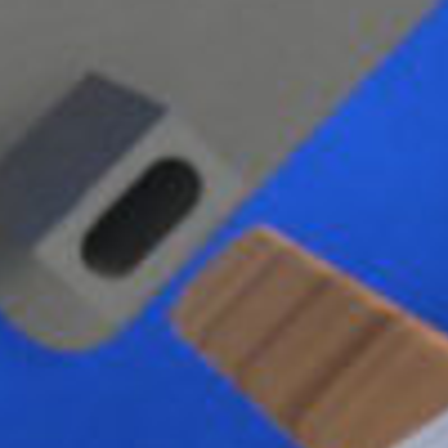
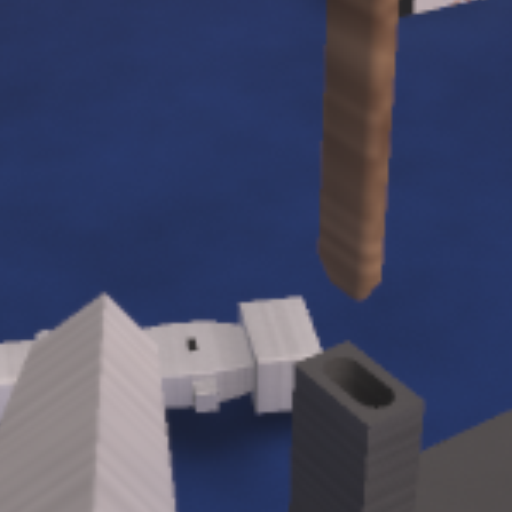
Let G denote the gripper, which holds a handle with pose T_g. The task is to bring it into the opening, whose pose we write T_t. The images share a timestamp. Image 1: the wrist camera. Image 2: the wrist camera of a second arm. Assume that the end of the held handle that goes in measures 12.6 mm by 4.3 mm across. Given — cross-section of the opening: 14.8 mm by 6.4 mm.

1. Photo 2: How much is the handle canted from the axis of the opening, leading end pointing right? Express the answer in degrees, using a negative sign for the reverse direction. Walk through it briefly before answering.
Leading end at (348, 287)
30 mm back along its center line: (357, 110)
If it were straight, that would be at (357, 110)
The difference has a component of 0.7 px left
At about 7.17 px/mm, that's 0.7 / 7.17 = 0.1 mm
Its back end leans asin(0.1 / 30) = 0° that way
Answer: 0

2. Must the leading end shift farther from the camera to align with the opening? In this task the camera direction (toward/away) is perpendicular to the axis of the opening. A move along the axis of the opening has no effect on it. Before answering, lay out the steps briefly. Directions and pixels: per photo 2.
Photo 2: leading end at (348, 287), opening at (358, 382)
Photo 1: leading end at (213, 274), opening at (141, 218)
Let g be the gap along the axis, d the offset away from photo 2's camera, and s the offset to the right in photo 2
s ≈ -2.4 mm
In photo 2 it looks 14.2 mm out along the axis: 0.79 g + 0.61 d = 14.2
In photo 1 it looks 8.2 mm out along the axis: 0.26 g - 0.71 d - 0.65 s = 8.2
Solving: g = 19.6 mm, d = -2.2 mm
Answer: yes
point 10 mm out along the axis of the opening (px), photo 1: (164, 234)
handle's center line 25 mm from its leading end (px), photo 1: (289, 332)
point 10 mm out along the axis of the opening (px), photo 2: (361, 331)
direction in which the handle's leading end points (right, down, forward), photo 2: [0.01, 0.81, 0.58]
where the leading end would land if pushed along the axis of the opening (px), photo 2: (342, 389)
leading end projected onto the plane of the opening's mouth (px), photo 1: (165, 238)
